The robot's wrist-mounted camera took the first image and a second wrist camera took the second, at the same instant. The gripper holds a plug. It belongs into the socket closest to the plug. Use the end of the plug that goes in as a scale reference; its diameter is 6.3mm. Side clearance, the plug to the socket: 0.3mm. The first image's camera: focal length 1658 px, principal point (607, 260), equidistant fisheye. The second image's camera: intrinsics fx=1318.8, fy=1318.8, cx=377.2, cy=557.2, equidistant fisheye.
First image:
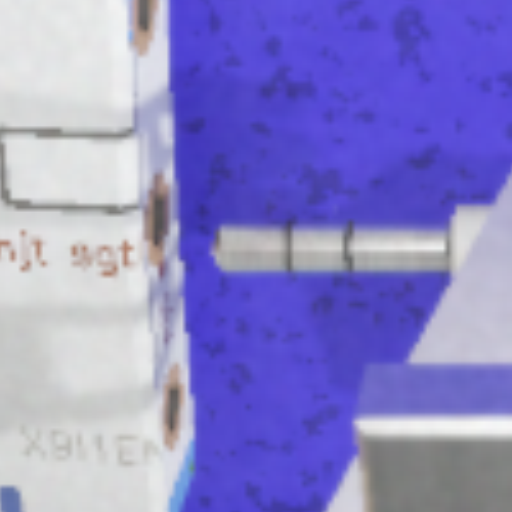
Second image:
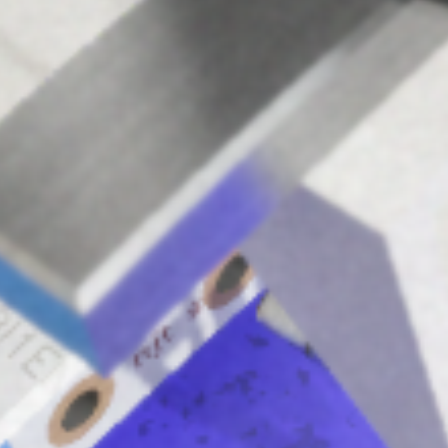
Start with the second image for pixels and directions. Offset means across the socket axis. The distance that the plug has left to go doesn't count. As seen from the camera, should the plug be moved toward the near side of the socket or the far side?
far
